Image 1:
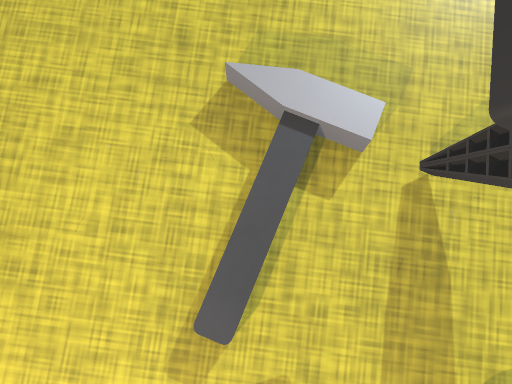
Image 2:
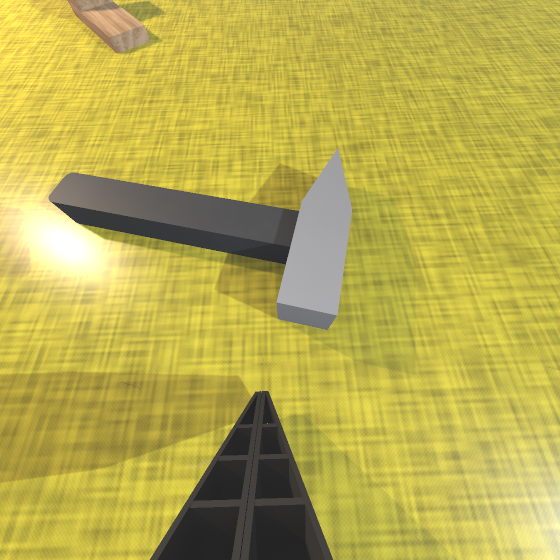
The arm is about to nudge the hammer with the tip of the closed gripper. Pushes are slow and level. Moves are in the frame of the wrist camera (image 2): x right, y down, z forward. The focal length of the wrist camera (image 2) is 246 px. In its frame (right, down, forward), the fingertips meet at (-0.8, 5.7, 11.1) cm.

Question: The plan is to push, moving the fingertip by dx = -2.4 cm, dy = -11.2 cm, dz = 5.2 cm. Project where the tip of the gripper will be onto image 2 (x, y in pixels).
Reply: (232, 196)

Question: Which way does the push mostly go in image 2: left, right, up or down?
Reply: up

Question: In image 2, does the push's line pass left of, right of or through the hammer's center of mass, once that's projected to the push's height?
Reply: Left of it

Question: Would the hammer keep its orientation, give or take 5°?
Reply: No

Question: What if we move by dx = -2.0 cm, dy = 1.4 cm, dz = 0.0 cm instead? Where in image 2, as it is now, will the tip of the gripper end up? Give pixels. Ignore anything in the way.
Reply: (218, 435)

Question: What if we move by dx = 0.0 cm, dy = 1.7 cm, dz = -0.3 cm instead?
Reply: (263, 447)

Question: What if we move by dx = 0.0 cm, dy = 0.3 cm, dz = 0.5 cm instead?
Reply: (263, 407)

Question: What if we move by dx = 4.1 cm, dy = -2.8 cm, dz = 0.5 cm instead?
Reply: (350, 341)
